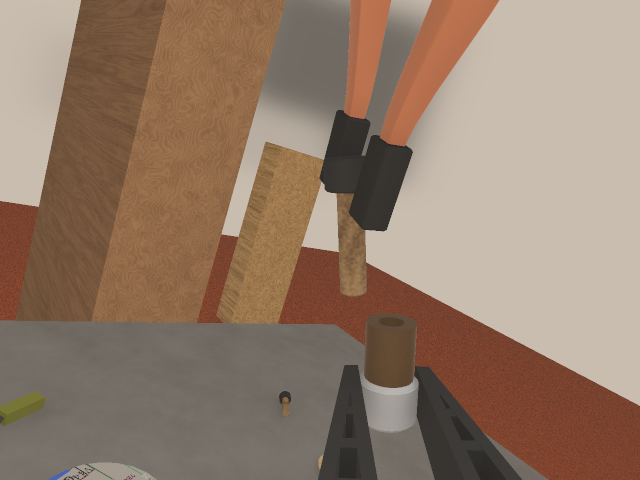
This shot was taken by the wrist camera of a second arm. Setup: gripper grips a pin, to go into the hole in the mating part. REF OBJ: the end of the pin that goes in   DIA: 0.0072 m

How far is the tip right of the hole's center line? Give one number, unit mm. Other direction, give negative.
-10.9
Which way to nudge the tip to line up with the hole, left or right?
right
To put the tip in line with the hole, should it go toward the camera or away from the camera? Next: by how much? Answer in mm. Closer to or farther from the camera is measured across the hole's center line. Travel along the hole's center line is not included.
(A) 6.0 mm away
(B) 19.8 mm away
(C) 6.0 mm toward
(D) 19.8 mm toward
A
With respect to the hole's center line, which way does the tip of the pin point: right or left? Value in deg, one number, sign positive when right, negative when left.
3
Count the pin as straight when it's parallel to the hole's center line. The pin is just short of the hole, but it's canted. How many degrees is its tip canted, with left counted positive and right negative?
-3°
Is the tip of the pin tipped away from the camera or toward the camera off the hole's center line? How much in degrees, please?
4° away
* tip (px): x=353, y=292
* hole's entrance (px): x=391, y=321
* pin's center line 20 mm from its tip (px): x=351, y=220
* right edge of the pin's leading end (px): x=365, y=292
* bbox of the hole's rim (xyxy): [378, 317, 404, 326]
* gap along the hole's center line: 9.9 mm
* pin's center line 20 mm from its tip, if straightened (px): x=356, y=219
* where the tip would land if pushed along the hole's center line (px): x=352, y=326
